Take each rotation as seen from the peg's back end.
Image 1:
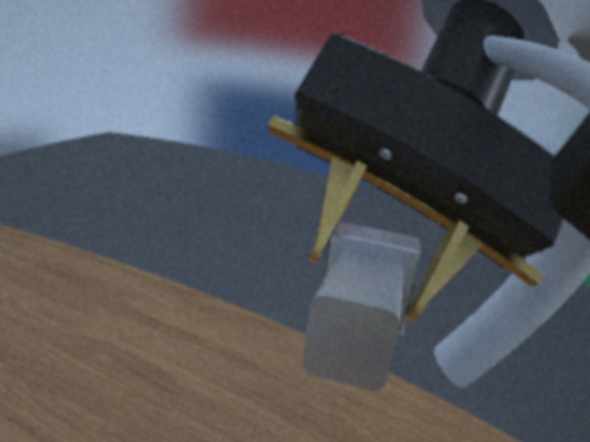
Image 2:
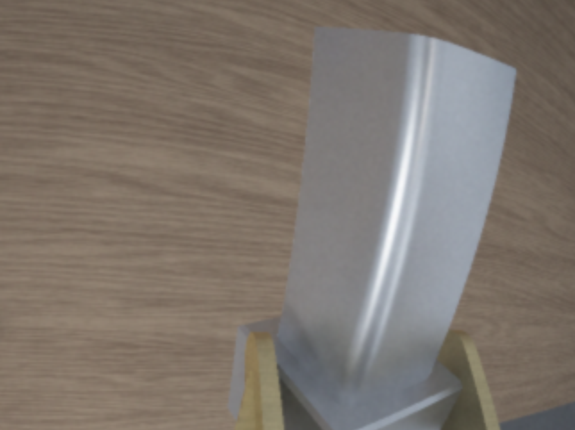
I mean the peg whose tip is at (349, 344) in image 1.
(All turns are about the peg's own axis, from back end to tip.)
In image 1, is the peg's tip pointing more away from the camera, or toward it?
Toward
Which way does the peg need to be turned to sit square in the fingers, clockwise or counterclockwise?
Counterclockwise
